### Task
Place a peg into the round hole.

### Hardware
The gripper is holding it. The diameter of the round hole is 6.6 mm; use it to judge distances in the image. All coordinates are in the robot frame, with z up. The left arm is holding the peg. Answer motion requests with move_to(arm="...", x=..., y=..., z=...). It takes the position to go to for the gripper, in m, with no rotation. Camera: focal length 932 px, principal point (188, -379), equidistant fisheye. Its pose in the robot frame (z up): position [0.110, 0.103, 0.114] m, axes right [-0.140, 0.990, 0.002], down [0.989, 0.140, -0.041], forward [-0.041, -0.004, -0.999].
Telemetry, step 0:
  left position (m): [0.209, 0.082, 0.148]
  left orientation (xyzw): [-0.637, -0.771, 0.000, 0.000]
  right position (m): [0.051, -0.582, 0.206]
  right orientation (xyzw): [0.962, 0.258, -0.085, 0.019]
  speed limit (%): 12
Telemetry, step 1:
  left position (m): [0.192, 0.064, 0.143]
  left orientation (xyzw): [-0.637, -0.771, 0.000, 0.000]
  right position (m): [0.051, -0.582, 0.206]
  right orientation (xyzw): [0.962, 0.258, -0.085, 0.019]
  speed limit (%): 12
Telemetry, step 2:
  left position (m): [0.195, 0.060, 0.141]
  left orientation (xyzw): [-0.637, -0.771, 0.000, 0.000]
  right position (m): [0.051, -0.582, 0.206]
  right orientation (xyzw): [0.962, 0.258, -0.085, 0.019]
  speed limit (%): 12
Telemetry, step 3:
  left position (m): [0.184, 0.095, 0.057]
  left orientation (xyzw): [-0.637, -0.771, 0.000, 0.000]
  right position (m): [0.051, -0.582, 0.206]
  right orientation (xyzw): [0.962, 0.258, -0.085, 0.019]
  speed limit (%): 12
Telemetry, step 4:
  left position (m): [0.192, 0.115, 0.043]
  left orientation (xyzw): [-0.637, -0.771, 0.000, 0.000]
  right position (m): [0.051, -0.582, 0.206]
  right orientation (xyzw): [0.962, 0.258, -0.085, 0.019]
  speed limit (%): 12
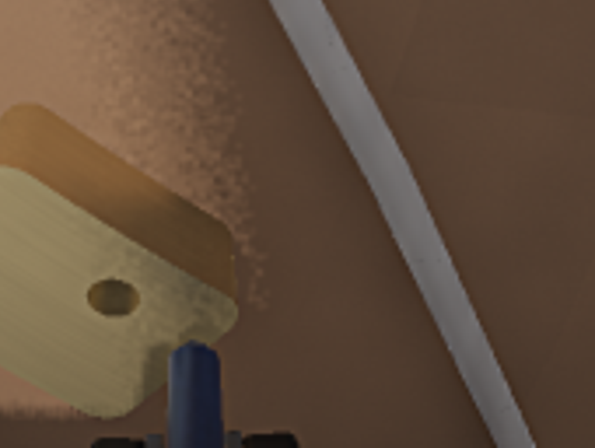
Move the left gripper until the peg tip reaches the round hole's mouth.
move_to(arm="left", x=0.189, y=0.105, z=0.039)
